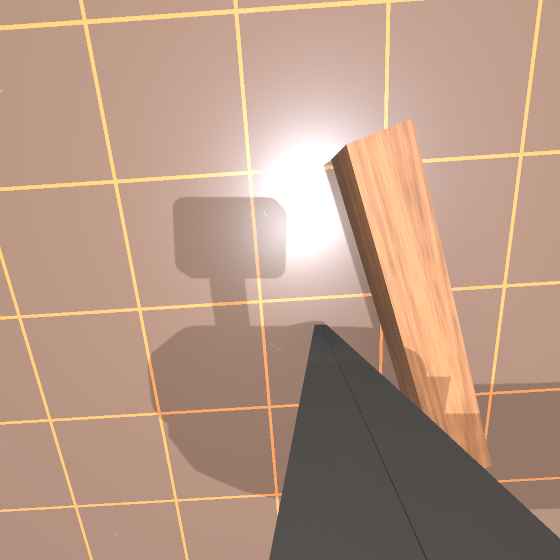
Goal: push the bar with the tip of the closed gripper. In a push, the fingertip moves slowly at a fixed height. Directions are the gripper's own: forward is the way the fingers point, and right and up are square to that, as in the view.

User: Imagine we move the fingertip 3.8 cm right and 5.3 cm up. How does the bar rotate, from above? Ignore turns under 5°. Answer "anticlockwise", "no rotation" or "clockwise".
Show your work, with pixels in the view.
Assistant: The push goes from (319, 336) to (414, 221).
In the view, it goes mostly up.
The center of mass is at (413, 315). Projected to the push's height, it's at (403, 308).
The push's line passes left of the center of mass.
Pushing up, left of the center of mass, turns it clockwise.
Answer: clockwise
